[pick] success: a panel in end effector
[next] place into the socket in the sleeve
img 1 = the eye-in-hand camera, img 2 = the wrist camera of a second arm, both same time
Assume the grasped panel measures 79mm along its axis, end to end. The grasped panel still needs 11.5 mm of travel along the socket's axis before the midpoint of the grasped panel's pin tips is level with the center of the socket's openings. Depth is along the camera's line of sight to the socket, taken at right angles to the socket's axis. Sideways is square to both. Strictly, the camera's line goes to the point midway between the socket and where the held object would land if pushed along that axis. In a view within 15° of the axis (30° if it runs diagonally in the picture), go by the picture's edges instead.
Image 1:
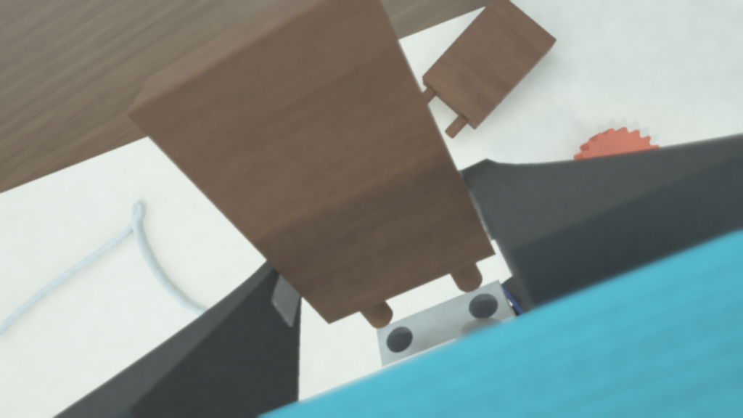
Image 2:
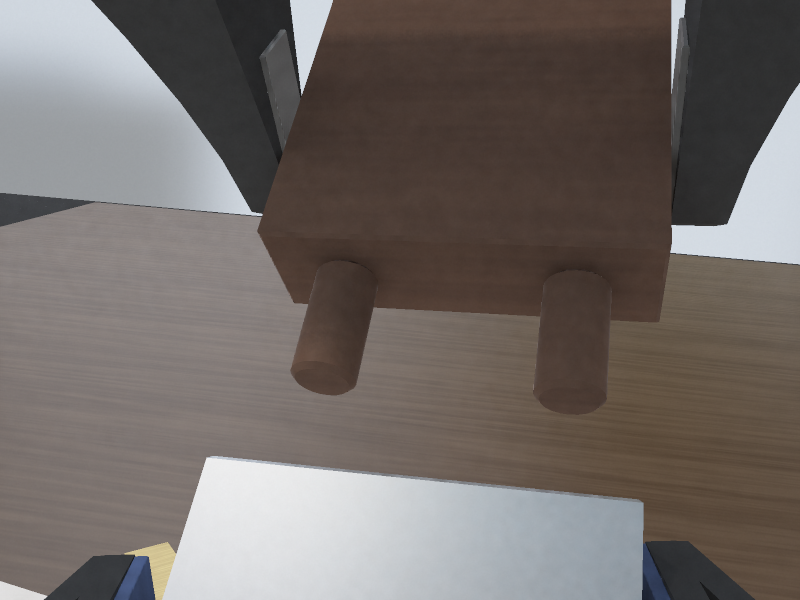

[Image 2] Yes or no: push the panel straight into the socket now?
Yes. It's lined up and straight, so slide it straight in.
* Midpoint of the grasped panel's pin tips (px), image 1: [425, 300]
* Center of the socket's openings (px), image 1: [440, 323]
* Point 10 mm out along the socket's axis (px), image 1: [427, 303]
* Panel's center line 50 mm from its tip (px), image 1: [332, 163]
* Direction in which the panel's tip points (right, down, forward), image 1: [0.44, 0.67, 0.60]
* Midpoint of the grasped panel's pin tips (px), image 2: [441, 391]
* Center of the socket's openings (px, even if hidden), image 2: [423, 501]
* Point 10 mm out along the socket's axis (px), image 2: [438, 405]
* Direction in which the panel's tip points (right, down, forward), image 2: [-0.17, 0.83, -0.52]
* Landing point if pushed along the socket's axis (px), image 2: [423, 501]
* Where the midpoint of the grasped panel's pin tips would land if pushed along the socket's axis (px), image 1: [440, 323]
